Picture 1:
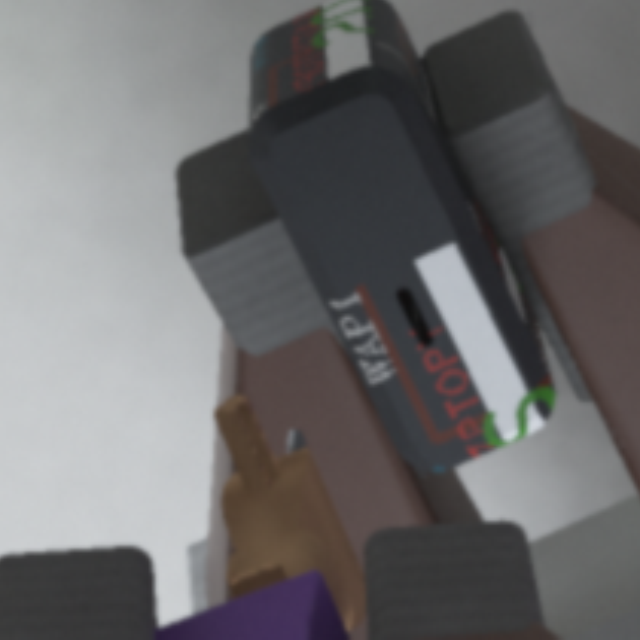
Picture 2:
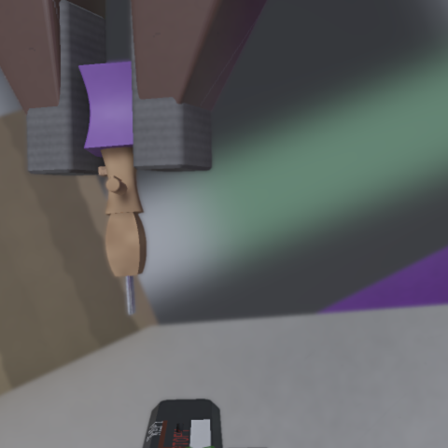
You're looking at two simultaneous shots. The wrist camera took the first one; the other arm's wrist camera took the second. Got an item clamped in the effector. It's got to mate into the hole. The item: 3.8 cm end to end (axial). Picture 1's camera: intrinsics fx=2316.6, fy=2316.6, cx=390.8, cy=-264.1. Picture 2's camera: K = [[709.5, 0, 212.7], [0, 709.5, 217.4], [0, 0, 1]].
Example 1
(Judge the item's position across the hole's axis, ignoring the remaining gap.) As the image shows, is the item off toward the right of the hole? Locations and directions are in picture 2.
No
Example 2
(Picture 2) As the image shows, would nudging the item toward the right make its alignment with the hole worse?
No
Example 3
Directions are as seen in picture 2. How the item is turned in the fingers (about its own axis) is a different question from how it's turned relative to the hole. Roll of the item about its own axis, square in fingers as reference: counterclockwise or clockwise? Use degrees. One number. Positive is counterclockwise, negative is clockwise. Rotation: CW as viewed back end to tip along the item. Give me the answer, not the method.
20
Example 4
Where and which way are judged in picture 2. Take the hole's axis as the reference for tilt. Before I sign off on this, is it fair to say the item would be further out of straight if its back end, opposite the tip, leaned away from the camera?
Yes
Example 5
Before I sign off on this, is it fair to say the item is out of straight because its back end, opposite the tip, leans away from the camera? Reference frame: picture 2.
Yes
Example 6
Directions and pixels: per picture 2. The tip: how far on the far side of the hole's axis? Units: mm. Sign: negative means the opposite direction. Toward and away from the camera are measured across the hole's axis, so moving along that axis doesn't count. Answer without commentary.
3.0
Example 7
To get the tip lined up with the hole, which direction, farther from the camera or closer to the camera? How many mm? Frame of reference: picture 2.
closer, 3.0 mm
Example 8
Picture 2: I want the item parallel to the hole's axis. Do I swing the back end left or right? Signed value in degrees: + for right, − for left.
3
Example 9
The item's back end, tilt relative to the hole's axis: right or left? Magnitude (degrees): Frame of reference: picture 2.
left, 3°
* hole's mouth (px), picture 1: [414, 317]
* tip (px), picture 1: [307, 457]
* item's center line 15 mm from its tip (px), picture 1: [290, 586]
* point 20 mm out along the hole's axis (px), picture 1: [435, 464]
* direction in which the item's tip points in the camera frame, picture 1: [0.02, -0.16, 0.99]
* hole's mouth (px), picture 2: [179, 427]
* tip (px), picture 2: [132, 313]
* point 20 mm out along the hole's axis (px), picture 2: [177, 298]
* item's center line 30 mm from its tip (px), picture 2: [118, 124]
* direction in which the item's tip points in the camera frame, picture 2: [0.08, 1.00, -0.04]
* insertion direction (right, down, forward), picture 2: [0.02, 1.00, 0.02]
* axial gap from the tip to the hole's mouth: 17.4 mm
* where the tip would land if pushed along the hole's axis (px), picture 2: [134, 423]
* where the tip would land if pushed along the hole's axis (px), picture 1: [303, 329]
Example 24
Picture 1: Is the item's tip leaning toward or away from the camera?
It's leaning away from the camera.
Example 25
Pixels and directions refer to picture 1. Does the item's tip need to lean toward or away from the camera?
It needs to lean toward the camera.
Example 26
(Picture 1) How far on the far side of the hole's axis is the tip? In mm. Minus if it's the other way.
0.1
